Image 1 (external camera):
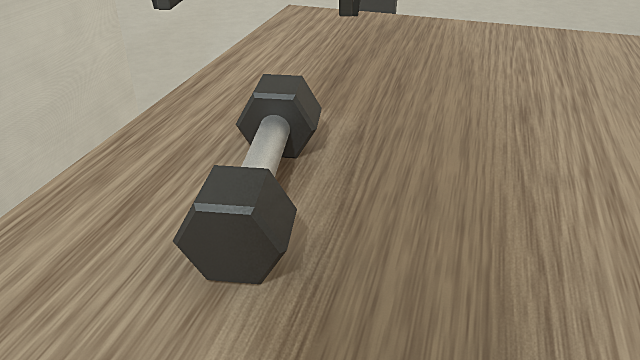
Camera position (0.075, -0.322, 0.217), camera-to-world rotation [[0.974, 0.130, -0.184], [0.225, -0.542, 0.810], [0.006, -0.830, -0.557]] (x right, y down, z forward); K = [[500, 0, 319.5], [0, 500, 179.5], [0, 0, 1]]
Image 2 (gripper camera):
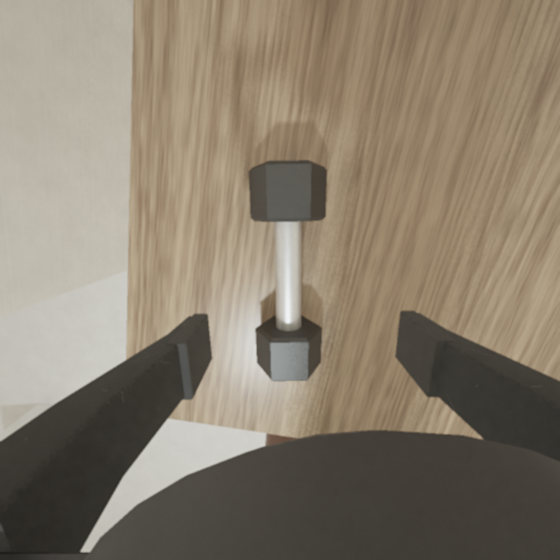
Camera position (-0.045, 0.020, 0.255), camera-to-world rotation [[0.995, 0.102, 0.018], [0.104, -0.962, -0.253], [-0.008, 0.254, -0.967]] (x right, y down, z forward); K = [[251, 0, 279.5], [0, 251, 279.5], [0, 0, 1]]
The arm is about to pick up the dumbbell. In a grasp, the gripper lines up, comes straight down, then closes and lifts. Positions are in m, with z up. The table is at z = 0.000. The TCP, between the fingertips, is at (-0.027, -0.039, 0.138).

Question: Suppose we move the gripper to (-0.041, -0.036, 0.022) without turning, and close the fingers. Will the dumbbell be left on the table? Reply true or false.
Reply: false
